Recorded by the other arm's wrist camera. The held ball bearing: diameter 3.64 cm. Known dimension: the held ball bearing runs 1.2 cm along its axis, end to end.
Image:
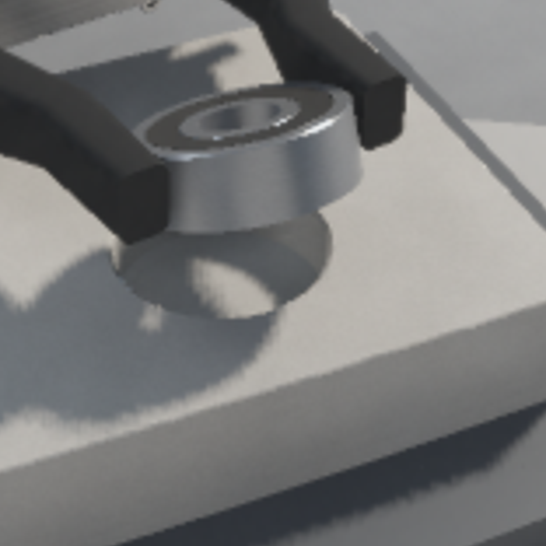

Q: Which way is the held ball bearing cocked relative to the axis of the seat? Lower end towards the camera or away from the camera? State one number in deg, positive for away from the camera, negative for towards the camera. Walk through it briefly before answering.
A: If it were straight, the held ball bearing would be seen about 53° from end-on
It's seen about 71° from end-on
Its back end leans 71 - 53 = 18° away from the camera, so its lower end points towards the camera
=> -18
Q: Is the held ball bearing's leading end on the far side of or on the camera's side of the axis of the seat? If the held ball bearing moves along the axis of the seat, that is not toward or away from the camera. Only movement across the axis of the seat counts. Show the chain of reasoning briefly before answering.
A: Lower end at [253, 189], seat at [220, 242]
Gap along the axis ≈ 15.3 mm
Pushed straight in, it lands at [252, 261]
Its miss has a component of 19.2 px towards the camera
Scale that way ≈ 3.77 px/mm
Offset = 19.2 / 3.77 = 5.1 mm
=> Camera's side
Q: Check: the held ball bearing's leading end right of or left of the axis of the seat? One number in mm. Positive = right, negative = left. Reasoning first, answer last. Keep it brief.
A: Lower end at [253, 189], seat at [220, 242]
Gap along the axis ≈ 15.3 mm
Pushed straight in, it lands at [252, 261]
Its miss has a component of 32.8 px right
Scale that way ≈ 5.9 px/mm
Offset = 32.8 / 5.9 = 5.6 mm
=> 5.6
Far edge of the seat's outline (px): [220, 177]
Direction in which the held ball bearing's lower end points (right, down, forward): [0.19, 0.92, 0.34]
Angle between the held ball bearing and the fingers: 69°
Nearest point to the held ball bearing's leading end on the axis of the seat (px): [219, 170]
